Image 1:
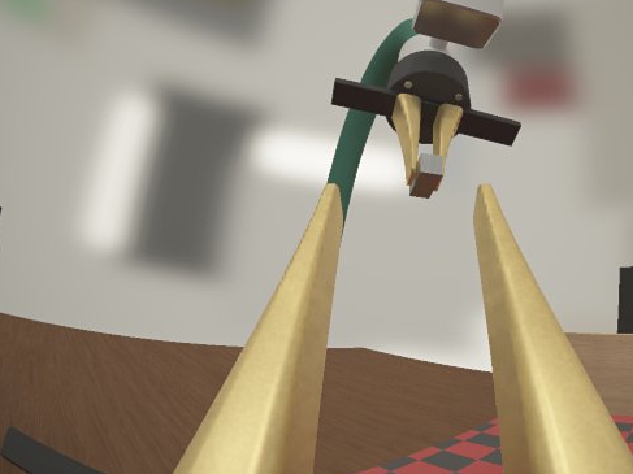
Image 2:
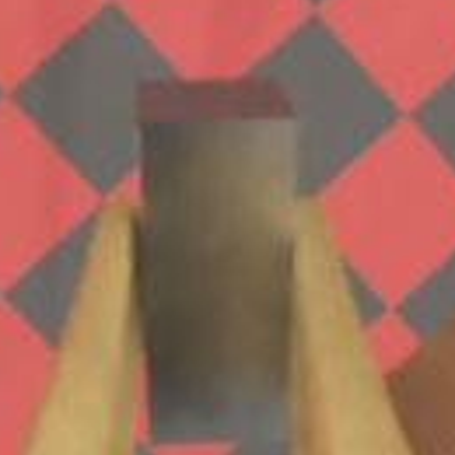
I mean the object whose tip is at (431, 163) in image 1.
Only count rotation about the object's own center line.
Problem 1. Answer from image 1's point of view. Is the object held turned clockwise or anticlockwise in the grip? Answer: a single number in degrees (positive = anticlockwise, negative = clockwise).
5
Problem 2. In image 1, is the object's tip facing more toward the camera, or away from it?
toward
